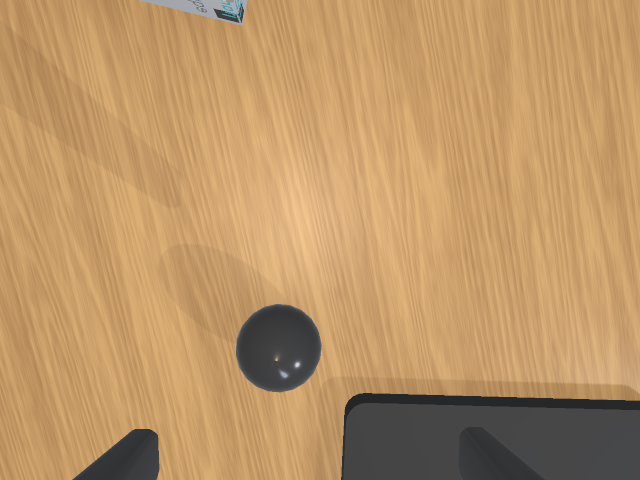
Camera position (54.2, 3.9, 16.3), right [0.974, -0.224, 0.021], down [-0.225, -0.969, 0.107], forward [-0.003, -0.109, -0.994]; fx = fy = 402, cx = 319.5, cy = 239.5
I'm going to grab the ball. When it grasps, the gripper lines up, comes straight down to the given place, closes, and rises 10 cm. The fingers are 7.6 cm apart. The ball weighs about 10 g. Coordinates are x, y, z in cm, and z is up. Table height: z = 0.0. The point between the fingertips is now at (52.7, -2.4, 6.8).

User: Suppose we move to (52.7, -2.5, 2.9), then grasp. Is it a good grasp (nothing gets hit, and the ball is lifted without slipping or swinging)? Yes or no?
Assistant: No

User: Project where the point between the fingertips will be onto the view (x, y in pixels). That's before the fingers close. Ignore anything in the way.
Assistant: (311, 385)
